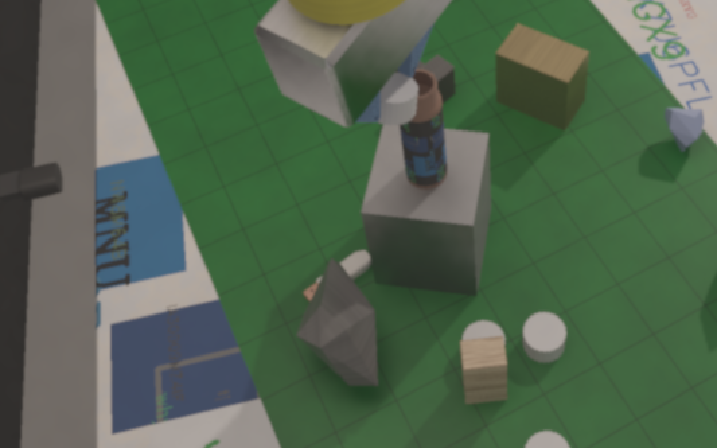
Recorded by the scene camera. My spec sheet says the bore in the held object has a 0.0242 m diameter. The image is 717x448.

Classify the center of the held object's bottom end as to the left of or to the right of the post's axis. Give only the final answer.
Left
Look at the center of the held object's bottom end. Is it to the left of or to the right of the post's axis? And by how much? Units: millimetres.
16.8 mm left
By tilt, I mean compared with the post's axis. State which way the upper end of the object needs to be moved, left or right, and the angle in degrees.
Left, 10 degrees
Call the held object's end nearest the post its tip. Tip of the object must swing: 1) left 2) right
2
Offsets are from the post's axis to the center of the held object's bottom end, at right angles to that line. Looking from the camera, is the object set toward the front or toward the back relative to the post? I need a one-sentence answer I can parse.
It is set toward the front.
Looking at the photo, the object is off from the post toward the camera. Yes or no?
Yes
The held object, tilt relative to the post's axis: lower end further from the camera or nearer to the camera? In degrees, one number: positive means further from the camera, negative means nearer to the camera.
-12
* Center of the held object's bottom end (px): (391, 109)
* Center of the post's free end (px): (417, 83)
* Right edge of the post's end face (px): (436, 81)
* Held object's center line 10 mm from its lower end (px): (392, 95)
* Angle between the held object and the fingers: 22°
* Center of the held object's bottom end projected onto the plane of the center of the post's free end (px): (391, 113)
